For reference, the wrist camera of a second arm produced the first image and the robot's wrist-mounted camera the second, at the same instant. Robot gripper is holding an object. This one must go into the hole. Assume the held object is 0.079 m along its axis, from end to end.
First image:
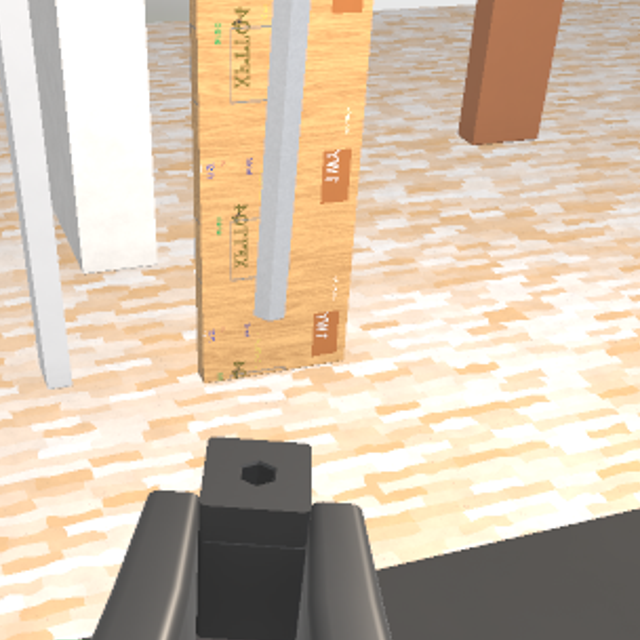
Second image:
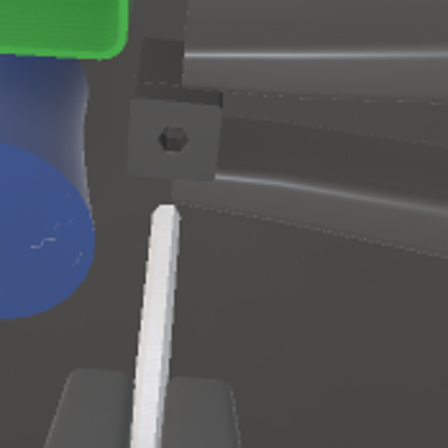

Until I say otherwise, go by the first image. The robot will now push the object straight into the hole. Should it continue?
Yes. It's lined up and straight, so guide it straight in.
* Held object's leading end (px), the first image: x=269, y=314
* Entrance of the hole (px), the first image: x=257, y=472
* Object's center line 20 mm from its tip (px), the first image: x=281, y=140
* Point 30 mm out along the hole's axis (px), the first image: x=272, y=258
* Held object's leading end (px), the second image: x=166, y=214
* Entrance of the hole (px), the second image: x=173, y=141
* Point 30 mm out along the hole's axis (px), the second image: x=165, y=239
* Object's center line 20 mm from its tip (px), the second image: x=159, y=290
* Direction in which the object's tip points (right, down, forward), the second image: [0.03, -0.63, 0.78]
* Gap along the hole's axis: 23.0 mm
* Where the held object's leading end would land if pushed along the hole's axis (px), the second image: x=172, y=140
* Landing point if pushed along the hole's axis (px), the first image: x=258, y=472
